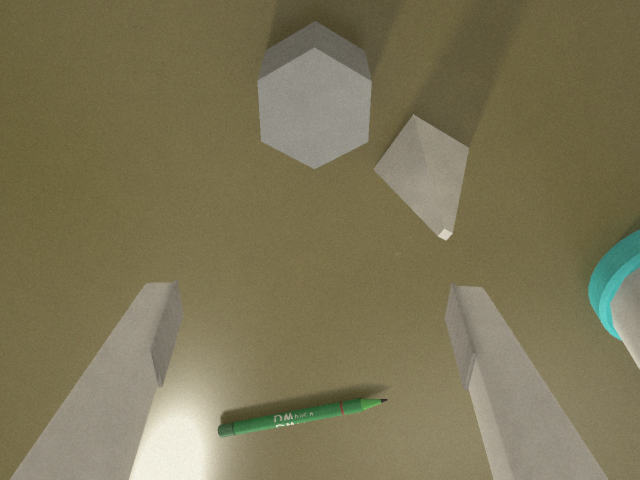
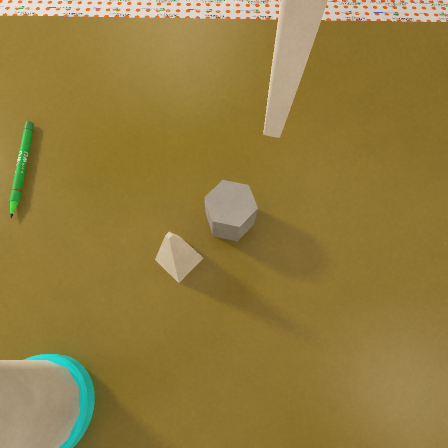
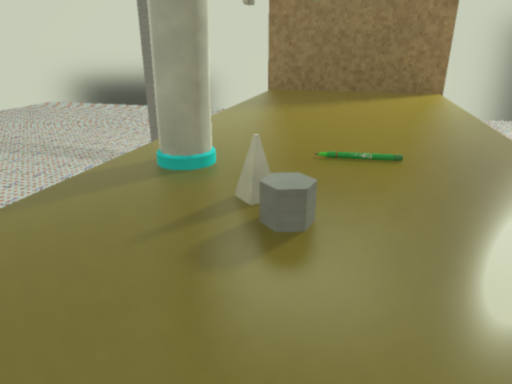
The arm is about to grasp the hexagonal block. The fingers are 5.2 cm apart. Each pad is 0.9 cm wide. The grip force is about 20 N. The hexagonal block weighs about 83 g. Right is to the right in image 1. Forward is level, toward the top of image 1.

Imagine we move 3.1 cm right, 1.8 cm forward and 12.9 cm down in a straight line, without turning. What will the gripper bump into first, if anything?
Nothing
